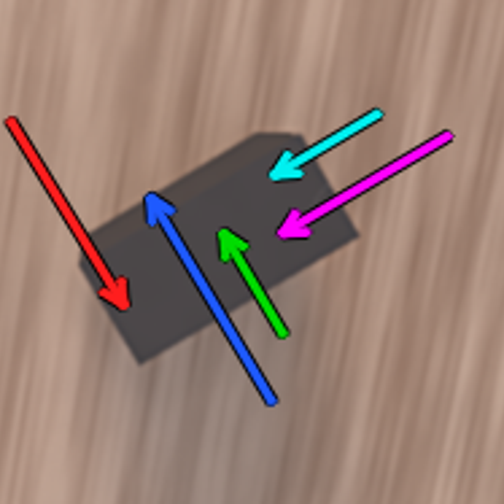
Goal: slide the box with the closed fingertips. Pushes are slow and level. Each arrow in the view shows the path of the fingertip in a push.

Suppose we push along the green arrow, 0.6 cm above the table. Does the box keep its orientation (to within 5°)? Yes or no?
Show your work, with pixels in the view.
The push goes from (283, 334) to (223, 233).
In the view, it goes mostly up.
The center of mass is at (204, 236). Projected to the push's height, it's at (194, 226).
The push's line passes right of the center of mass.
Pushing up, right of the center of mass, turns it counterclockwise.
Answer: No
